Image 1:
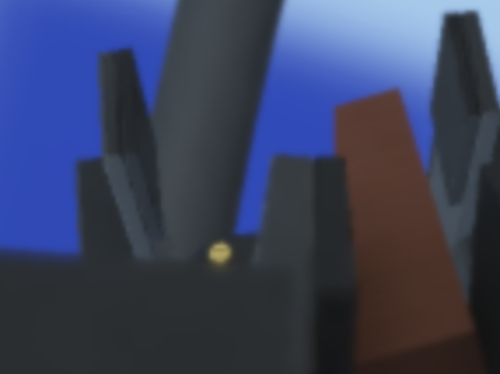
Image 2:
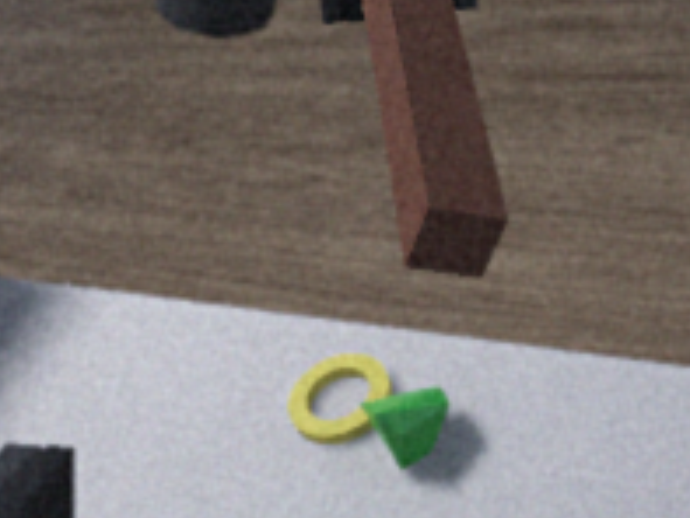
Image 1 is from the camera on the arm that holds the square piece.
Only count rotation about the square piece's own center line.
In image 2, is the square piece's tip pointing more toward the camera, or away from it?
toward
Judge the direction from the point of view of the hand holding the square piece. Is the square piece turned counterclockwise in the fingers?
yes
